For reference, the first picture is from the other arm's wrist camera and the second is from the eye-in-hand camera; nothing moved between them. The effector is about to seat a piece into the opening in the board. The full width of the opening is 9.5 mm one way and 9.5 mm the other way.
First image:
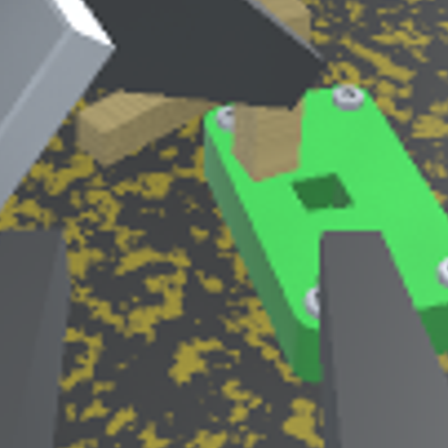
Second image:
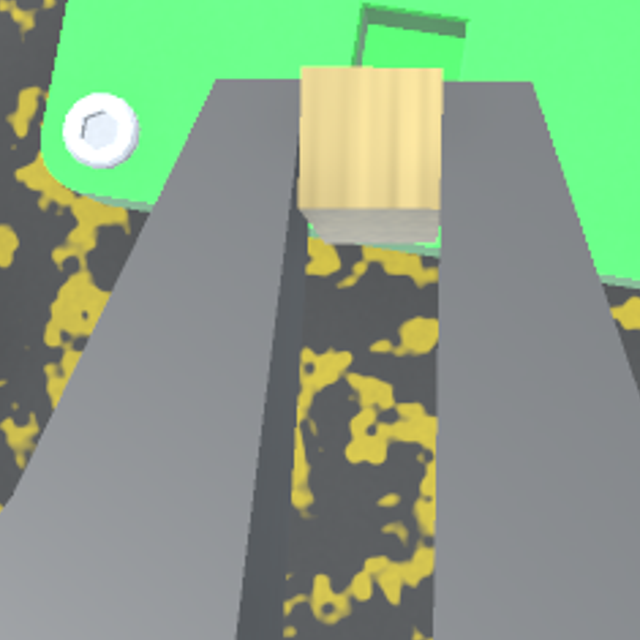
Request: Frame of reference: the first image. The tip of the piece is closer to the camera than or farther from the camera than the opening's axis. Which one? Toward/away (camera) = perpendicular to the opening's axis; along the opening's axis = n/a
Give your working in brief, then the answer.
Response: Tip at [264, 160], opening at [321, 193]
Gap along the axis ≈ 11.2 mm
Pushed straight in, it lands at [262, 205]
Its miss has a component of 16.1 px closer to the camera
Scale that way ≈ 3.46 px/mm
Offset = 16.1 / 3.46 = 4.7 mm
Answer: closer
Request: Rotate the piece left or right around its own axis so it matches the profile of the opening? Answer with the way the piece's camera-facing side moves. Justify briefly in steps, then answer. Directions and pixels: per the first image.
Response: Across its tip, its midline runs from [242, 167] to [286, 154]
Matched to the opening, that would run from [241, 165] to [288, 156]
So it's rolled about 9° right
Answer: left
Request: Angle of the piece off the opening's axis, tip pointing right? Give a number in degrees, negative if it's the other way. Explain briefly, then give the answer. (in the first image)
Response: Tip at [264, 160]
30 mm back along its center line: [273, 29]
If it were straight, that would be at [272, 27]
The difference has a component of 1.2 px right
At about 5.84 px/mm, that's 1.2 / 5.84 = 0.2 mm
Its tail end leans asin(0.2 / 30) = 0° that way
Answer: 0
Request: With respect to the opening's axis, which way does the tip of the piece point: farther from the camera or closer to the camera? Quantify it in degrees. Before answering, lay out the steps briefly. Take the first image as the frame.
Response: If it were straight, the piece would be seen about 50° from end-on
It's seen about 49° from end-on
Its tail end leans 50 - 49 = 1° closer to the camera, so its tip points farther from the camera
Answer: 1° farther
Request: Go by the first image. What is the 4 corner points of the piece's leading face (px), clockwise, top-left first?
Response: [231, 152], [275, 139], [298, 169], [253, 182]
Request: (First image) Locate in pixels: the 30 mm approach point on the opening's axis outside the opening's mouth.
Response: [333, 69]
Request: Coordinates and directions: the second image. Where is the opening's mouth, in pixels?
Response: [407, 65]
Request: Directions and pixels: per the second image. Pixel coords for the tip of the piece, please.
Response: [381, 187]
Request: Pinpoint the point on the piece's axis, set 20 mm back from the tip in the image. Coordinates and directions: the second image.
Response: [376, 161]
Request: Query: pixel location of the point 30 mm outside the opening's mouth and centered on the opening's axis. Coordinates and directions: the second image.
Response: [398, 2]
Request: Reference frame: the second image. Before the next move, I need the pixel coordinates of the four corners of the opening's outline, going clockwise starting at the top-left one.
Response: [364, 6], [467, 22], [451, 125], [347, 109]
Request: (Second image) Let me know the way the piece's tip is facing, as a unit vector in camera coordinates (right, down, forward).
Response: [-0.02, 0.20, 0.98]
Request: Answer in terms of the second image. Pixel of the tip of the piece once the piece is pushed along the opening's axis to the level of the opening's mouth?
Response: [386, 199]
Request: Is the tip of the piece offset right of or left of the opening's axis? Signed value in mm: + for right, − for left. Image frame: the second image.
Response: -1.9
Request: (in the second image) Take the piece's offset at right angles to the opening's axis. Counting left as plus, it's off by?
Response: 1.9 mm
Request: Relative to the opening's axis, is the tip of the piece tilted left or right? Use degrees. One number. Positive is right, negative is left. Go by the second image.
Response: -1
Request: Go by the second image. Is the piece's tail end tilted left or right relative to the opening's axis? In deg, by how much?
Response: 1° right
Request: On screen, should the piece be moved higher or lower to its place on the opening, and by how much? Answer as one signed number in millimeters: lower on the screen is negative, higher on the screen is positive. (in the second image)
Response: +12.1 mm
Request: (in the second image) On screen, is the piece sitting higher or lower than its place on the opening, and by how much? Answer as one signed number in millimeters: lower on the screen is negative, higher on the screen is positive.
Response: -12.1 mm
